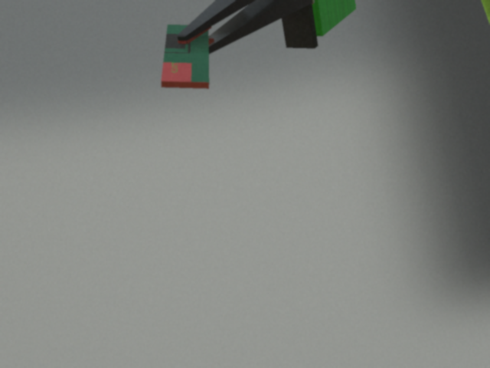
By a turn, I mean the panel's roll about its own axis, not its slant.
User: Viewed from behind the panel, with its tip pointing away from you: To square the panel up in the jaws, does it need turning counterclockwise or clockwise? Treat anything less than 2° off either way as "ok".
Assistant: clockwise
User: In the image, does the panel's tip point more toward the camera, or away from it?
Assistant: toward
